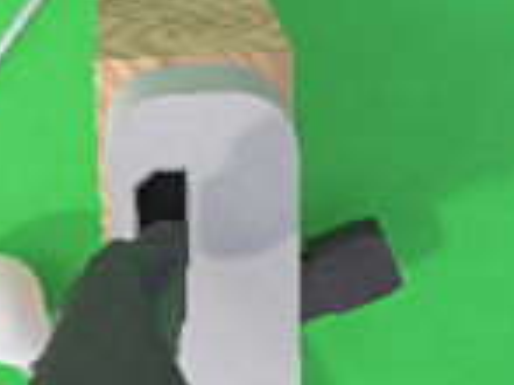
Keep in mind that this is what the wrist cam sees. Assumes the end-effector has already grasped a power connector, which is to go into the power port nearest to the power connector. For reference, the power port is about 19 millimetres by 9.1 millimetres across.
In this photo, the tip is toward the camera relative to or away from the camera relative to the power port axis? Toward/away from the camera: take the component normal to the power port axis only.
away

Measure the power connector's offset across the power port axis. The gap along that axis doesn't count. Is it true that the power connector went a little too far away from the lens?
Yes

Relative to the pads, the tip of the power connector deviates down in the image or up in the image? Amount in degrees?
up, 1 deg

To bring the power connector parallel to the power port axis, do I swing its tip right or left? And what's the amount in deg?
left, 22 deg

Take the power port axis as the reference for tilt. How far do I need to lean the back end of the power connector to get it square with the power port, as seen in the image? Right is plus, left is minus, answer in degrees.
22°
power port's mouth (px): (162, 219)
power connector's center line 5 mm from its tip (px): (154, 281)
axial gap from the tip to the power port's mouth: 9.8 mm
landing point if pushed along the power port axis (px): (162, 241)
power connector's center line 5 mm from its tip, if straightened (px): (165, 282)
